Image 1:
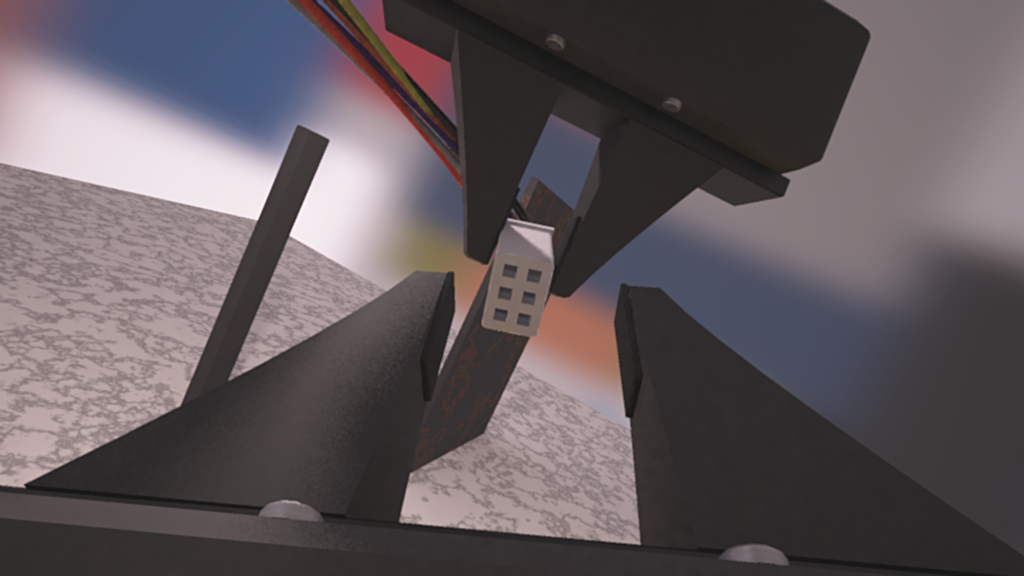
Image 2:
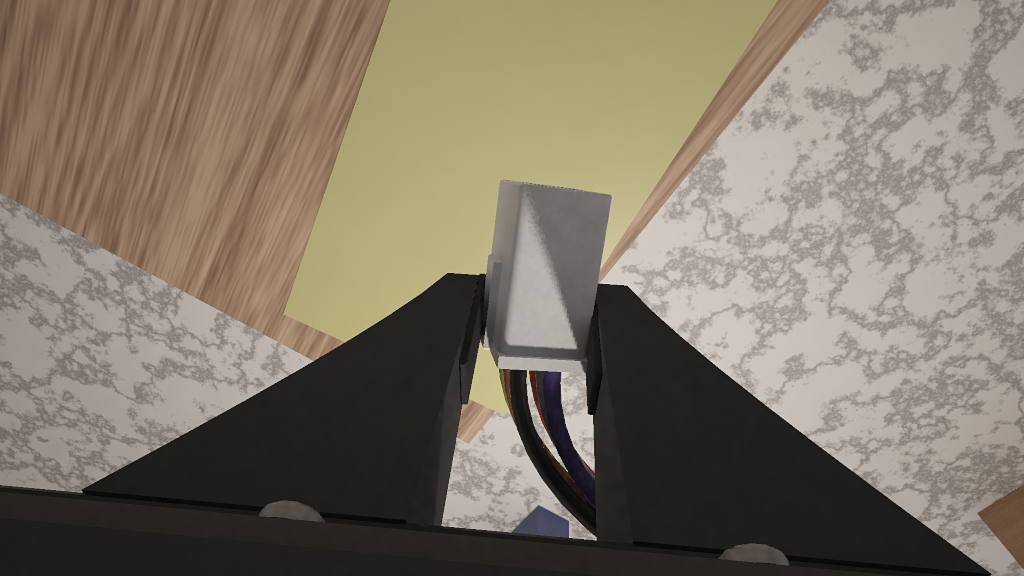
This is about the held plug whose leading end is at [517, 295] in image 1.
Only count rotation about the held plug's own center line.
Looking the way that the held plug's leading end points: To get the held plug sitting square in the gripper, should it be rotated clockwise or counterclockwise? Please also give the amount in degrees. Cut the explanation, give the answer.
counterclockwise, 14°

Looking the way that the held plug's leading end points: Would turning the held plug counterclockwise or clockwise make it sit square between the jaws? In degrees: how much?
counterclockwise, 14°

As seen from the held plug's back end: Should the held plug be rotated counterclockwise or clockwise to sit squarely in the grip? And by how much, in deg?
counterclockwise, 14°

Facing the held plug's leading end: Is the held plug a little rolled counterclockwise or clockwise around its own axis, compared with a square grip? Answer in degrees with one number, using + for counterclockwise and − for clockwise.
14
